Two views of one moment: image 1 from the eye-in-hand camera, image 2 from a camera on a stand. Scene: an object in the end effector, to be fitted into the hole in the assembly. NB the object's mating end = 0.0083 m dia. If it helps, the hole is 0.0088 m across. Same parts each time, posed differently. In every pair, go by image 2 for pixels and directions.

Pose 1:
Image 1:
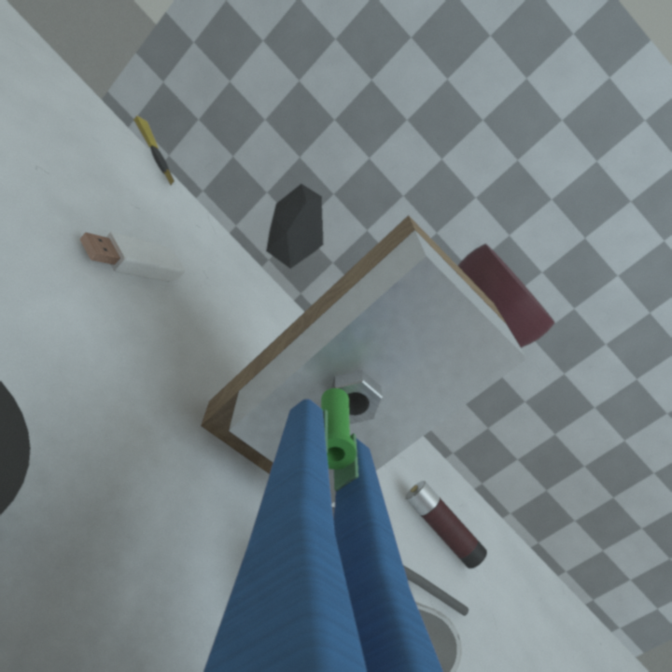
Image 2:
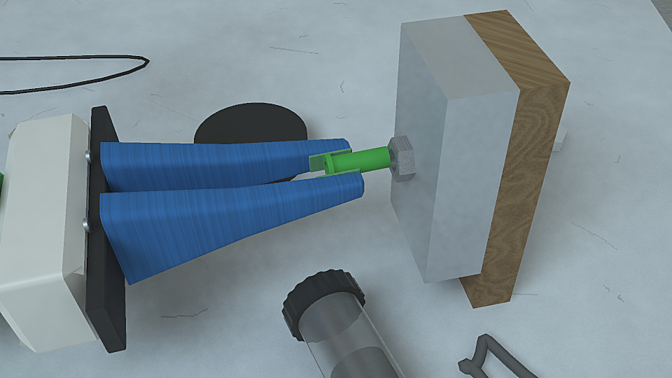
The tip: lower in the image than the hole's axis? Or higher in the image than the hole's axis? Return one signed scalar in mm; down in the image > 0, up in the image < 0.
-1.7

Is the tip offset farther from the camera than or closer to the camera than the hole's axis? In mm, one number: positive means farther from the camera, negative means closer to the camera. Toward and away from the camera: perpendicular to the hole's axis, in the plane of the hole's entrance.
+6.4

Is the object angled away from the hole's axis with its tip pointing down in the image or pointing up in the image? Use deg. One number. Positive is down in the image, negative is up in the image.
-2
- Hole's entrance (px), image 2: [392, 160]
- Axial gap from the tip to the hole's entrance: 0.3 mm

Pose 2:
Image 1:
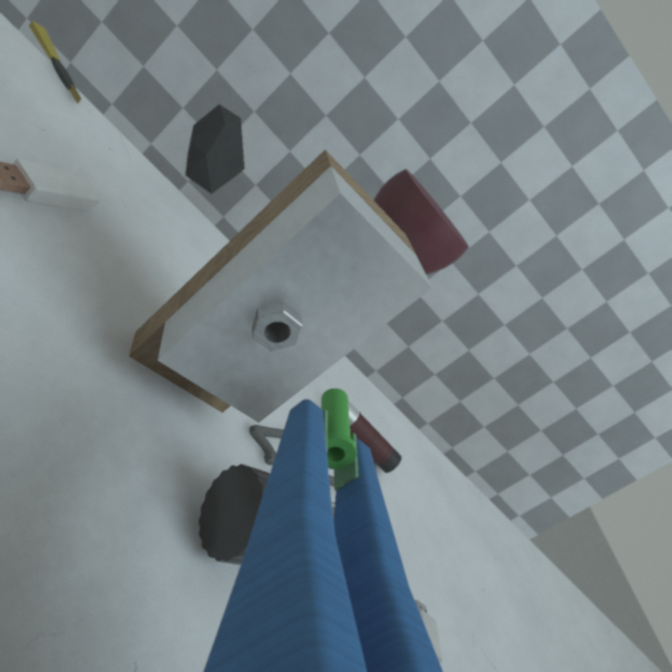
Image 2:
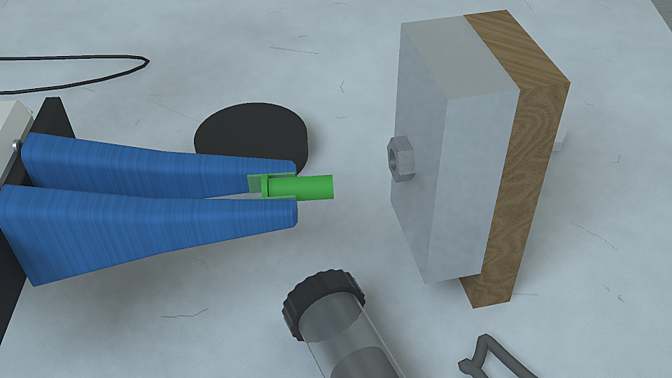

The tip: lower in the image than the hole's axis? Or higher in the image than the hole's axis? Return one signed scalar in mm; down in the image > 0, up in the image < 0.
+5.9

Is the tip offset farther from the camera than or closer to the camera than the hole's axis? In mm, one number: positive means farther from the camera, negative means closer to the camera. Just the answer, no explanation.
-16.3

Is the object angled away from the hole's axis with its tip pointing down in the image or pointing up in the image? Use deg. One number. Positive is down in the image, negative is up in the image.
+5
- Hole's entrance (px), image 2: [392, 160]
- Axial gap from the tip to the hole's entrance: 26.1 mm

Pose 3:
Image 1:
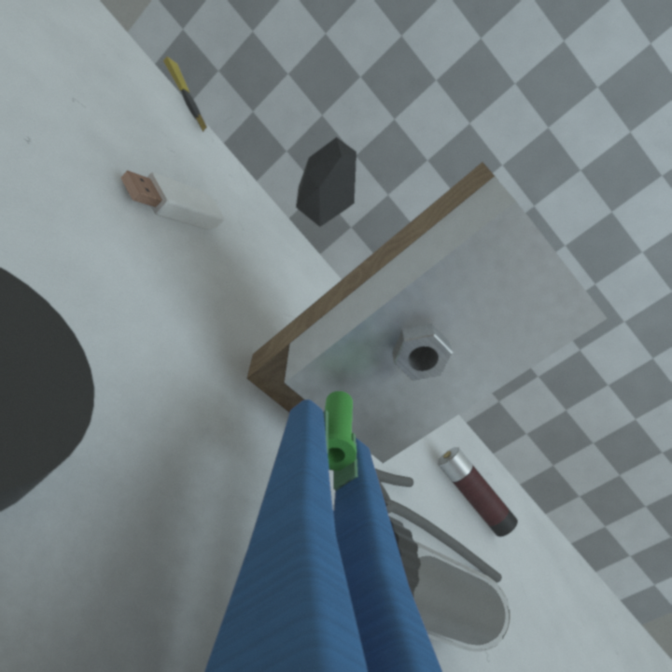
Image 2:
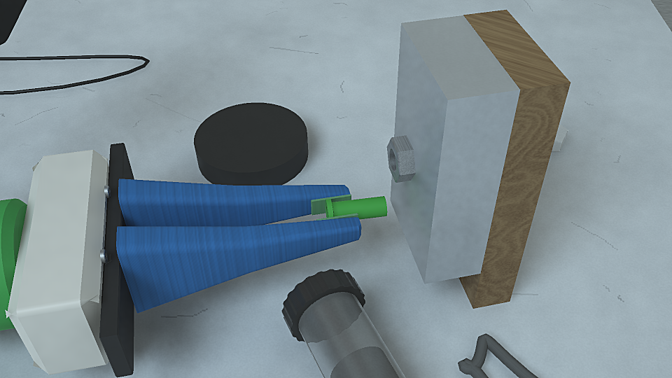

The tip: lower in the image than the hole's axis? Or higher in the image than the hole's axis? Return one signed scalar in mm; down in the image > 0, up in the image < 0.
+17.0

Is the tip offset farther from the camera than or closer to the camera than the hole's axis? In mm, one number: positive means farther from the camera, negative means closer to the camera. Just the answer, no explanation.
+23.4

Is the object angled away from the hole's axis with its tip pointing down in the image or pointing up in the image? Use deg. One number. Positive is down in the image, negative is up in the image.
+3
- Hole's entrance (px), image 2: [392, 160]
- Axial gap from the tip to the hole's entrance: 0.4 mm

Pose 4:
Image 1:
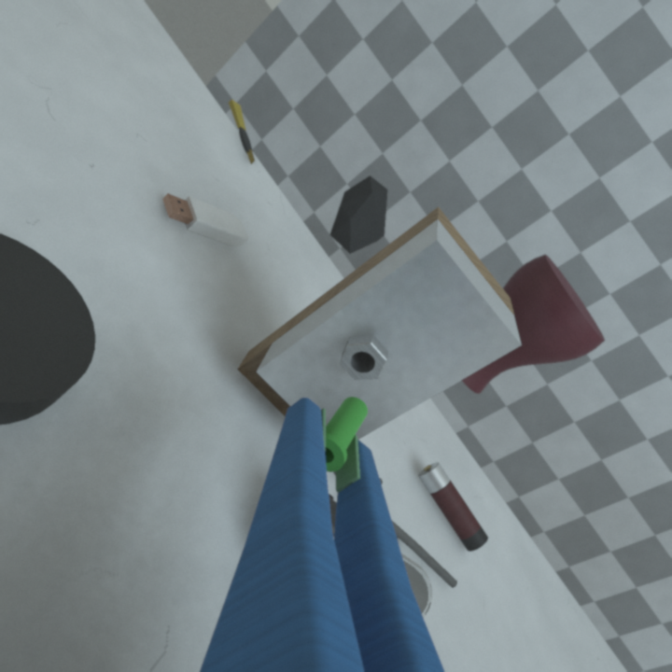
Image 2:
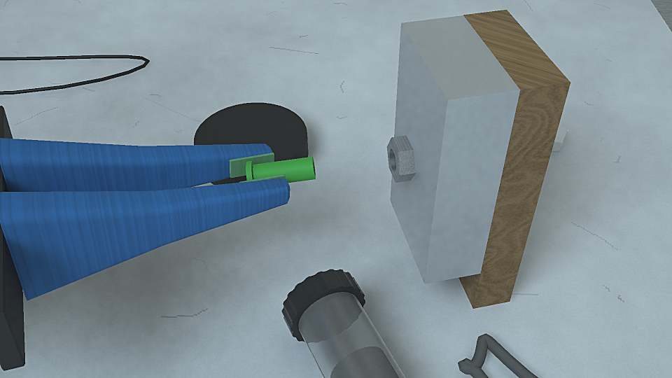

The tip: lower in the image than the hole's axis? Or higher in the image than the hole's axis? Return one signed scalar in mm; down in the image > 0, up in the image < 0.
-1.7

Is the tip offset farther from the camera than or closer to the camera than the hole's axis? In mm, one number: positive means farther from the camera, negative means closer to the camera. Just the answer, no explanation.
-1.2

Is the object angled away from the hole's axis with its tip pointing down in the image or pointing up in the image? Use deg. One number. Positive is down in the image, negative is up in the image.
+1
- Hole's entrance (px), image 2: [392, 160]
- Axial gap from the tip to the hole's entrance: 29.7 mm

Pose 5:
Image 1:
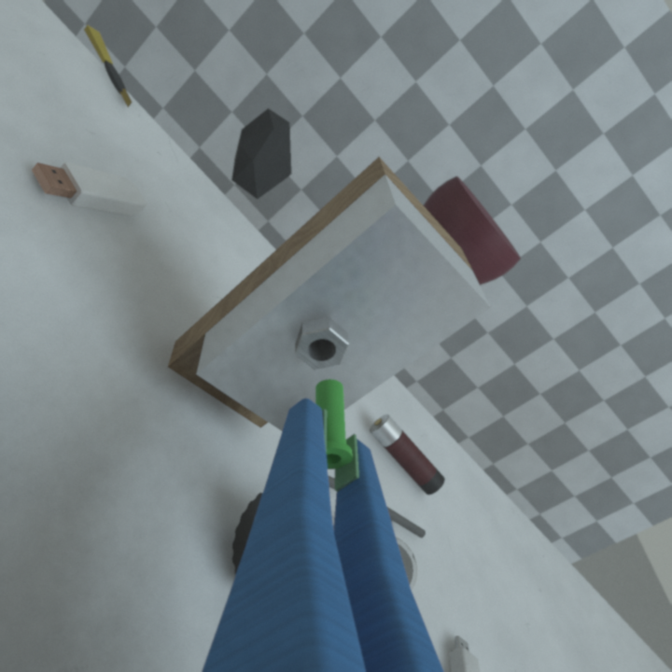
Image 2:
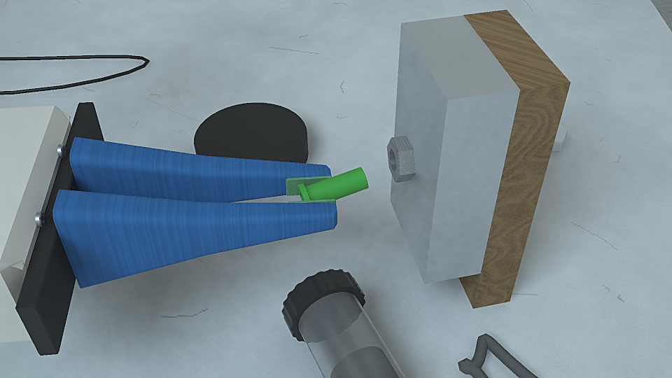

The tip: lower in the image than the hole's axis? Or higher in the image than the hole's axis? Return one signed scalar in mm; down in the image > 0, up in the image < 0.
+4.6

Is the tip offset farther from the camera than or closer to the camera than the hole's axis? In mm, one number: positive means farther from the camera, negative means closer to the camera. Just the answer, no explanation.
-2.1

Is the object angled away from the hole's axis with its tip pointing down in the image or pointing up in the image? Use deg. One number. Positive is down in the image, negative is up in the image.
-11
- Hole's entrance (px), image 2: [392, 160]
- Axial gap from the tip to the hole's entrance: 12.1 mm

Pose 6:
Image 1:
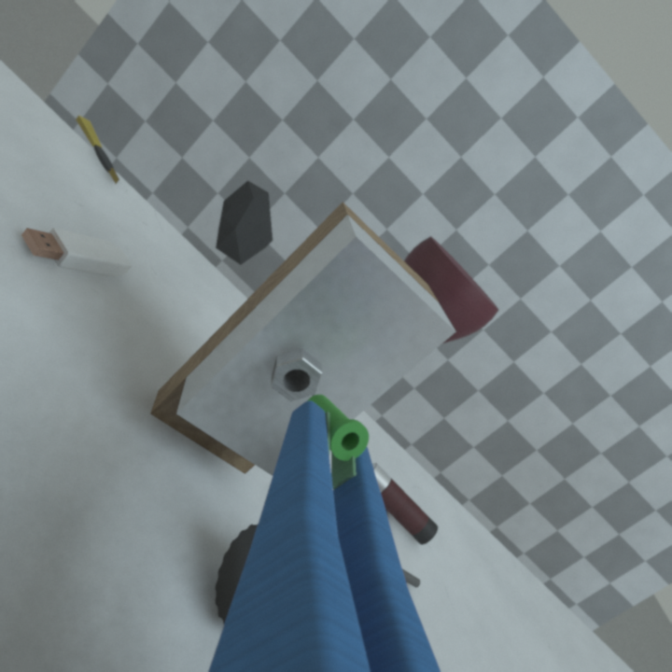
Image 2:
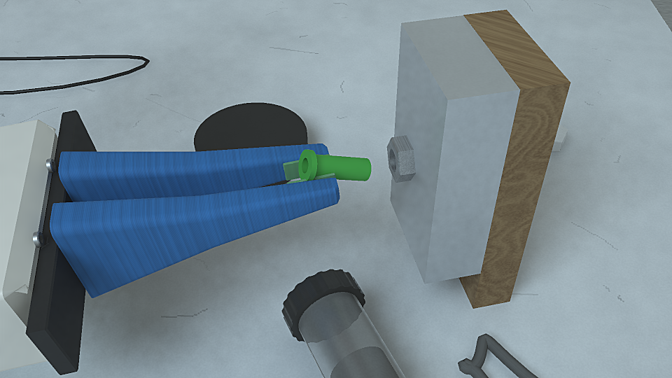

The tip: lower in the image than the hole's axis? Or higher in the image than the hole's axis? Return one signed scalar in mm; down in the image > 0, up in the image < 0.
+1.8

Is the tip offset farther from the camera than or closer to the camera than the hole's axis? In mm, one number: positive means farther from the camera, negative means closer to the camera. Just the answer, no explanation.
-5.9

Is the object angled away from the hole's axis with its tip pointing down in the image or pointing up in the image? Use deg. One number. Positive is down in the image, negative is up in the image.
+11
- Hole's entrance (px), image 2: [392, 160]
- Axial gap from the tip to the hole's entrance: 11.9 mm
